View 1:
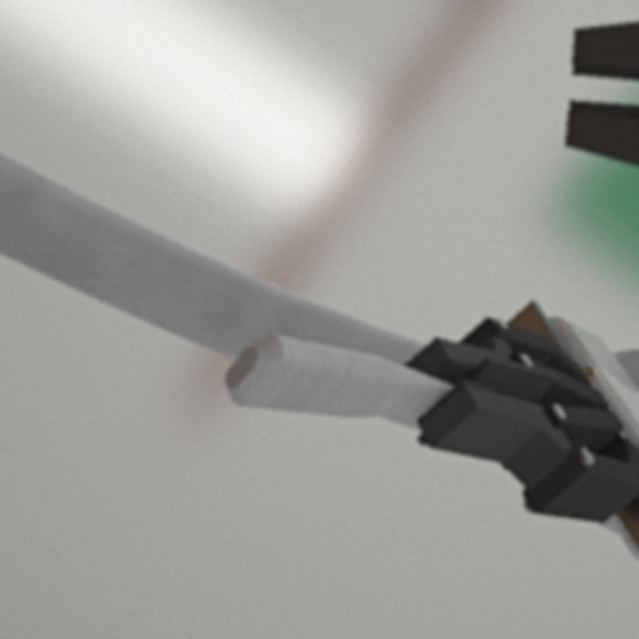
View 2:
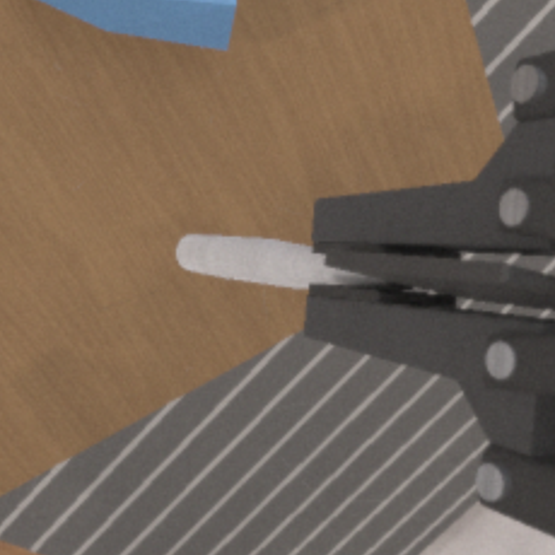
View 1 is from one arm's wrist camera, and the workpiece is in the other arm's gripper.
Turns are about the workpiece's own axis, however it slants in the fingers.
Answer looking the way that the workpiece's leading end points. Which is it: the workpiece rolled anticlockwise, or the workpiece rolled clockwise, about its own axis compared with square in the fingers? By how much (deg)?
7° clockwise
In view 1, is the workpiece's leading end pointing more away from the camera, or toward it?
toward
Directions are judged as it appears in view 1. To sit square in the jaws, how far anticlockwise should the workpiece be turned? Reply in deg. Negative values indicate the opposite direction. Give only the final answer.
-7
